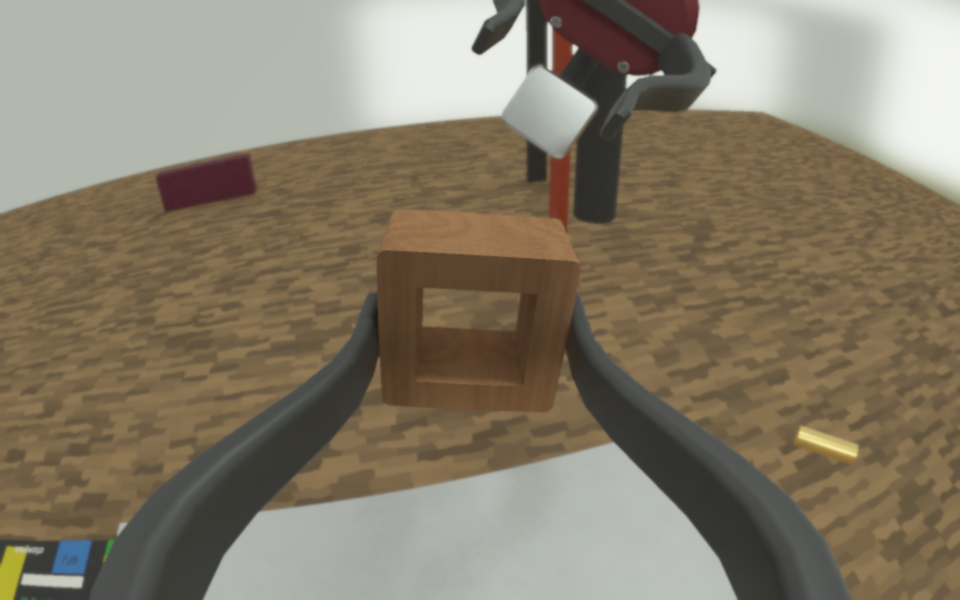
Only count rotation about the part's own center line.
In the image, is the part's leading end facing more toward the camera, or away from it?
Away
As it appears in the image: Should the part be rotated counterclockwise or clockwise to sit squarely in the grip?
Counterclockwise
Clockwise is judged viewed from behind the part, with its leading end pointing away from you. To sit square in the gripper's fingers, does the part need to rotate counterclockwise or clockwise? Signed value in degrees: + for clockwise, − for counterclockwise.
-4.3
